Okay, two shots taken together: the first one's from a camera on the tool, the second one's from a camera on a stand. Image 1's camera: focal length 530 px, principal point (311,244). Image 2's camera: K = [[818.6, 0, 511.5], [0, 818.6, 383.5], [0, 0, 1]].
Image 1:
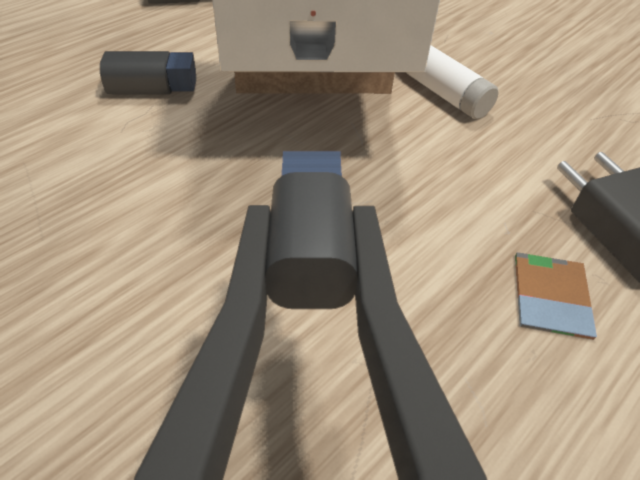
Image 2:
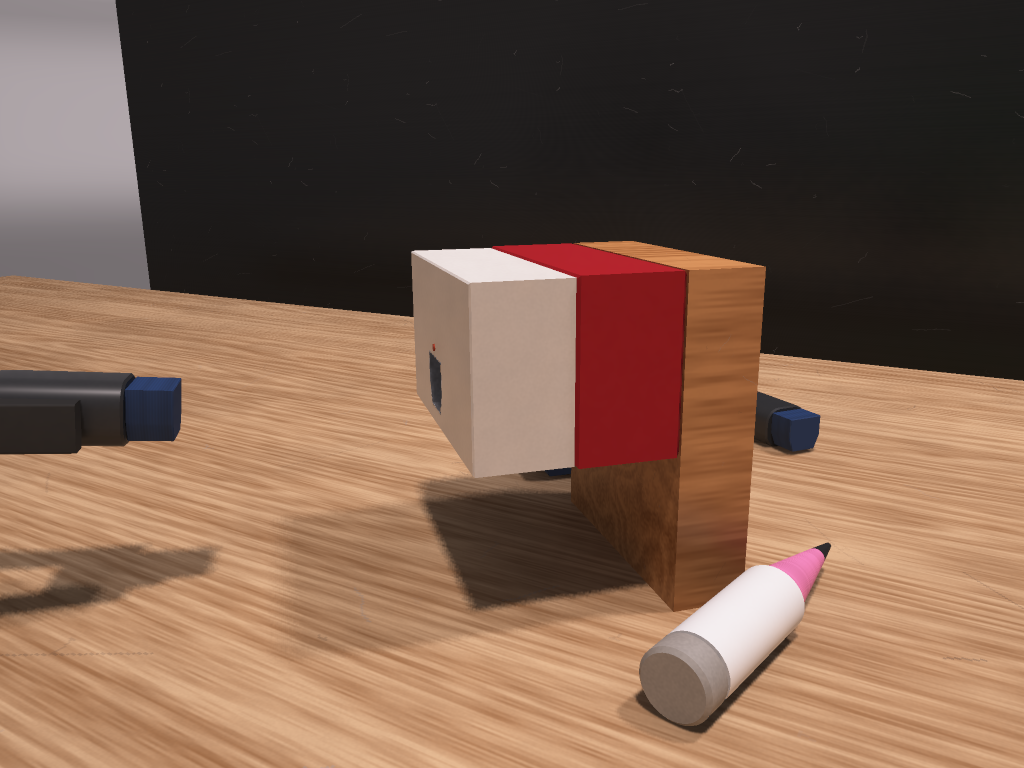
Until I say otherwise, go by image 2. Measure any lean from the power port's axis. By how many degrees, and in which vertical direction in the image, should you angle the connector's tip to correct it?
6° up
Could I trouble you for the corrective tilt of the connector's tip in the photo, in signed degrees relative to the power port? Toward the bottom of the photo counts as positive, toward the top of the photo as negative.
-6°
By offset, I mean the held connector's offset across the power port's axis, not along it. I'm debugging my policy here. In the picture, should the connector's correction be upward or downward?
Upward
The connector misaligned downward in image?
Yes
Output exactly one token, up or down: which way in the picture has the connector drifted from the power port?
down
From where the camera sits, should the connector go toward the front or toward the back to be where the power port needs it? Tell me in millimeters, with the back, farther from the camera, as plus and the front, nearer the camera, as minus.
-3.3 mm
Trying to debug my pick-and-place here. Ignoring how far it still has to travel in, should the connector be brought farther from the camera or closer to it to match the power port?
Closer
